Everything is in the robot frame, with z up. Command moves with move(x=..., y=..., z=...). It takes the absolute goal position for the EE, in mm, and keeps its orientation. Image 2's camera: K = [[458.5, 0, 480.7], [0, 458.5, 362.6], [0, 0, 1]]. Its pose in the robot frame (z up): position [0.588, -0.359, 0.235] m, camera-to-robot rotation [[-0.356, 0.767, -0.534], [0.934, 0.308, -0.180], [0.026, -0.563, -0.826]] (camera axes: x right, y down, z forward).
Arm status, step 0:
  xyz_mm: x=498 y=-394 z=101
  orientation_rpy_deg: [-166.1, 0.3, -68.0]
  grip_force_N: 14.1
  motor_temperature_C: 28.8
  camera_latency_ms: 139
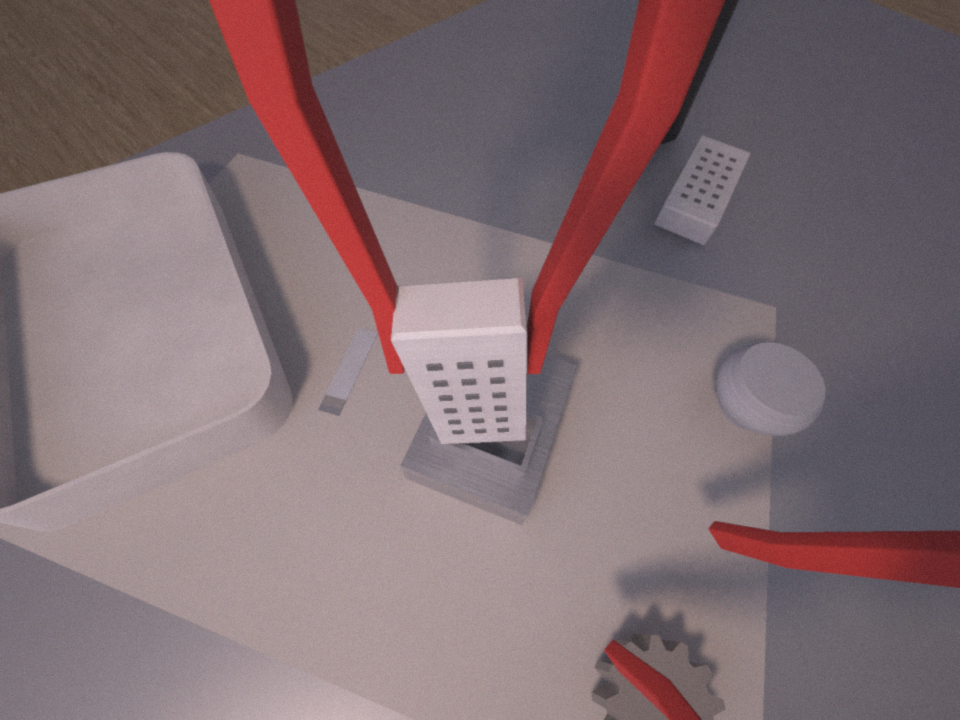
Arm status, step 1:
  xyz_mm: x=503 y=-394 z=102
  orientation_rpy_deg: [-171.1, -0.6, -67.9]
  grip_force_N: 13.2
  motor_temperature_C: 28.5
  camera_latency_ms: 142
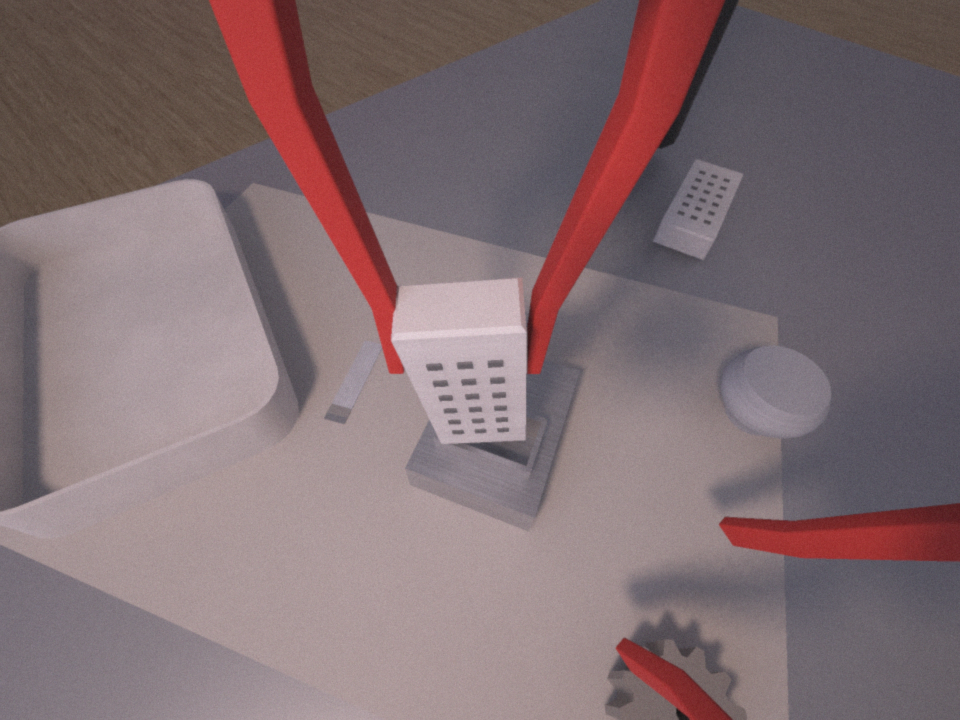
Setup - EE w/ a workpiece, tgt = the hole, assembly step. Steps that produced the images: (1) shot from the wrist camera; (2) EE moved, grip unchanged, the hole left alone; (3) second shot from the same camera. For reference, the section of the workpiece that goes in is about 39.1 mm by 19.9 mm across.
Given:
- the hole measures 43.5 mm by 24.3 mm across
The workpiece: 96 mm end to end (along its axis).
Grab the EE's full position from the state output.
x=503 y=-394 z=102
